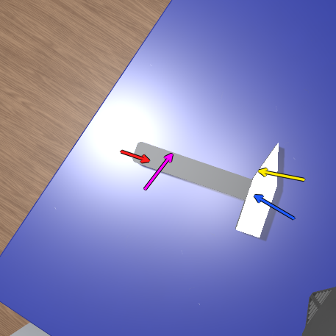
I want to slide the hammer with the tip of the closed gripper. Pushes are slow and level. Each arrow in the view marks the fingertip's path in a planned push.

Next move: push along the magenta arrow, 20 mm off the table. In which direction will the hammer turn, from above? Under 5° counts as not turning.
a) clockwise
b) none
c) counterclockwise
a
